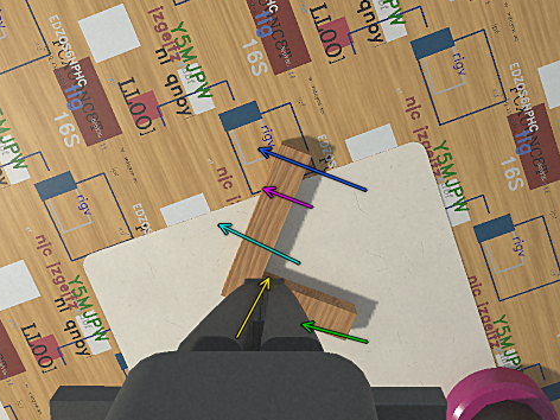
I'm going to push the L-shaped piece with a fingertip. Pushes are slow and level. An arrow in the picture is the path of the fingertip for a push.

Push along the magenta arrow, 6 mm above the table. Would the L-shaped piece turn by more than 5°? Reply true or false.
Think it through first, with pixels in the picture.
The push goes from [311, 207] to [264, 188].
In the picture, it goes mostly left.
The center of mass is at [280, 255].
The push's line passes above the center of mass.
Pushing left, above the center of mass, turns it counterclockwise.
Answer: true
